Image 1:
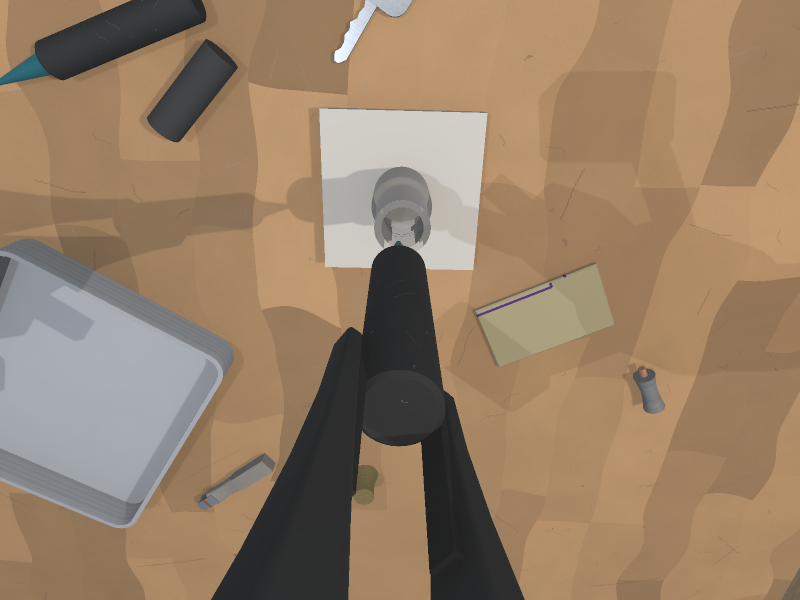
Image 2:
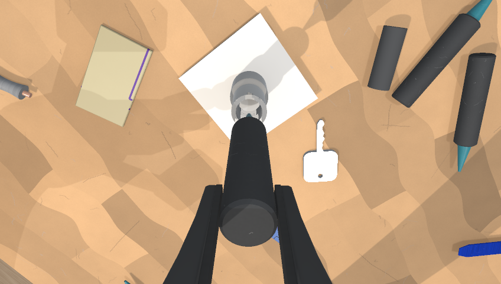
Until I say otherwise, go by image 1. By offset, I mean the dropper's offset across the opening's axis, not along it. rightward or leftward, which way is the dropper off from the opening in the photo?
leftward
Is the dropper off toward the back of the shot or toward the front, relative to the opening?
Toward the back
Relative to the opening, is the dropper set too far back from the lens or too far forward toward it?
Too far back from the lens, 1.8 mm.
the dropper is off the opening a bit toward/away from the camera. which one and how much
away, 1.8 mm
